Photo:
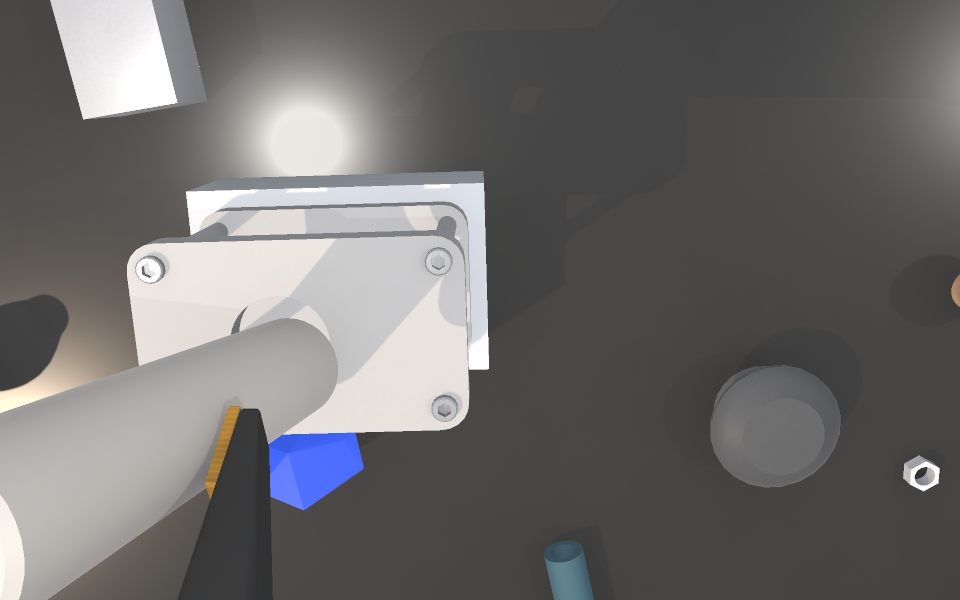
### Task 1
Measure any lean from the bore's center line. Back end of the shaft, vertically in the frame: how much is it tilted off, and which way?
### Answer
8°, up
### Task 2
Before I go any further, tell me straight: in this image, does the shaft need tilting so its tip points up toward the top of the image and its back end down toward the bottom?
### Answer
Yes
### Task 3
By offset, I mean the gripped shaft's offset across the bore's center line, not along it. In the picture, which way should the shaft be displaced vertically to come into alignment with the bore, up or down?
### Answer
Up
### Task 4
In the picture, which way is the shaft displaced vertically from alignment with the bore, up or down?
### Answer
Down
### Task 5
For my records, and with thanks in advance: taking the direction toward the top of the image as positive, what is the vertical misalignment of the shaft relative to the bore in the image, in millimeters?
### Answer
-3.5 mm
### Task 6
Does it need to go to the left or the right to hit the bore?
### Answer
left
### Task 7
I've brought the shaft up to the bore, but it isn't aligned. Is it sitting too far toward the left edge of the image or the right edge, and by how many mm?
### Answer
The right edge, 3.4 mm
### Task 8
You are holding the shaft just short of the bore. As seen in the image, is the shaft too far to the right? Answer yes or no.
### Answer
Yes
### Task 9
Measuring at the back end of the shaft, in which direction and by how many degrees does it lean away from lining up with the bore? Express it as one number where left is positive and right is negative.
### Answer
+8°
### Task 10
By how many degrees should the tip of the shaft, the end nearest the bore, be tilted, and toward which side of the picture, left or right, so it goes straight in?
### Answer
8° to the left
